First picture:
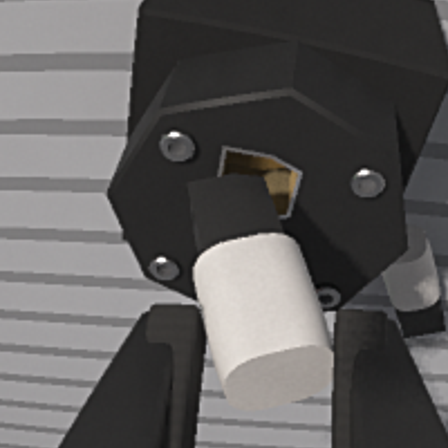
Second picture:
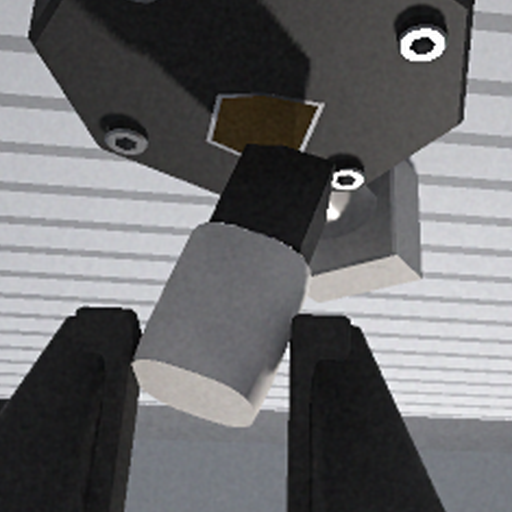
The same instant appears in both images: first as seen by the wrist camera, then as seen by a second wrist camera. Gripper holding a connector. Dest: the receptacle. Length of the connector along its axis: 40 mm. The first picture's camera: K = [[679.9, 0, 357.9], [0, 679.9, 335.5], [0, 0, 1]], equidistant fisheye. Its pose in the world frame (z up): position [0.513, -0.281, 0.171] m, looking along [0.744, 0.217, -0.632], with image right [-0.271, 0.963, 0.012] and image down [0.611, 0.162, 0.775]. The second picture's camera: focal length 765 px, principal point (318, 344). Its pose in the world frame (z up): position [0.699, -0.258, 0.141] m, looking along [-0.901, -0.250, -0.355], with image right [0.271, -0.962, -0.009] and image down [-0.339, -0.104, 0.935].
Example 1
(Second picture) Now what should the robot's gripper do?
Tilt the connector's tail end 18 degrees right and 5 degrees to the far side, pivoting on its leading end. Twist it 12 degrees clockwise, as seen from its tail end. Shift the connector 5 mm left and 2 mm to the near side. Then guide it straight in.
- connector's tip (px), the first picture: (227, 204)
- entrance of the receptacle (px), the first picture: (256, 187)
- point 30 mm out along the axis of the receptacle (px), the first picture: (240, 299)
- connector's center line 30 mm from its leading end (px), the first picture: (265, 330)
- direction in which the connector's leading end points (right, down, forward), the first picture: [-0.32, -0.80, 0.51]
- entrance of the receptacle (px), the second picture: (261, 128)
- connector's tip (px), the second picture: (288, 178)
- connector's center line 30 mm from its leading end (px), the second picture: (219, 336)
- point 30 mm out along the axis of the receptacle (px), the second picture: (254, 299)
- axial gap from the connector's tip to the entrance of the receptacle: 8 mm
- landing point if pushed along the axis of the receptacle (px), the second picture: (289, 137)
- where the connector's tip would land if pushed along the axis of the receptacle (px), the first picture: (232, 178)
